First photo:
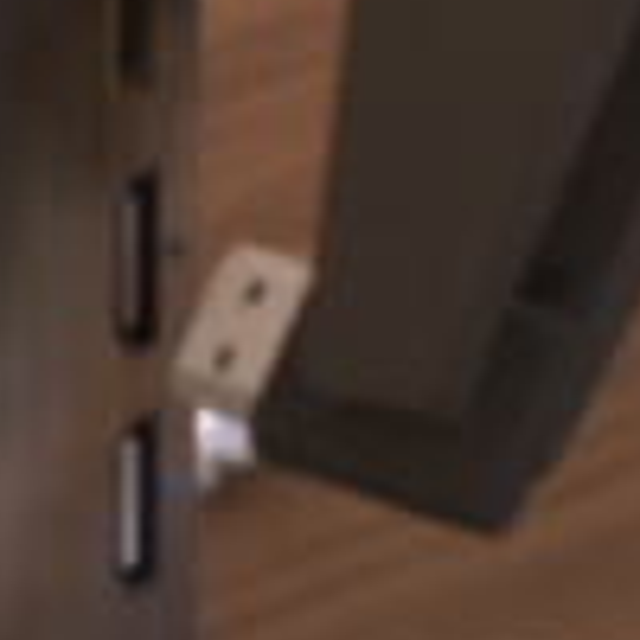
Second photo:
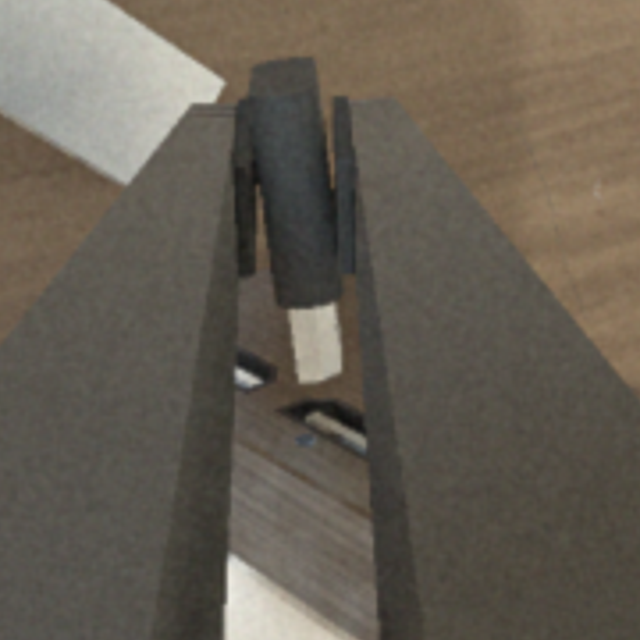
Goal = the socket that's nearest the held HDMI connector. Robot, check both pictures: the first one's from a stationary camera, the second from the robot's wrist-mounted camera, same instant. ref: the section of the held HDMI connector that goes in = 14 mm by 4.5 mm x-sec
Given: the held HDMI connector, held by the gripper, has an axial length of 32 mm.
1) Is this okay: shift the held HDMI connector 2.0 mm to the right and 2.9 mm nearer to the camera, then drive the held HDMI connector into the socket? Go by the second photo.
Not yet. Swing the held HDMI connector's rear end 3 degrees to the right and 5 degrees nearer to the camera, pivoting on its tip. Turn it 37 degrees anticlockwise, as seen from its rear end. Then make that move, and slide it straight in.
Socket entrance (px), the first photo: x=137, y=264
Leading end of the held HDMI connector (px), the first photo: x=207, y=320
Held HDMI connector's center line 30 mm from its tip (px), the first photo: x=518, y=425
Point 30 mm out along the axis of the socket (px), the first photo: x=445, y=331
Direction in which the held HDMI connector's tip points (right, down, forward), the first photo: [-0.74, -0.30, 0.60]
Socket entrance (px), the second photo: x=343, y=425
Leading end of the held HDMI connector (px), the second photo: x=320, y=357
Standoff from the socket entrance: 7.1 mm
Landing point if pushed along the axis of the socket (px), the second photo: x=324, y=414
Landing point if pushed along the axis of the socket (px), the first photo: x=136, y=304
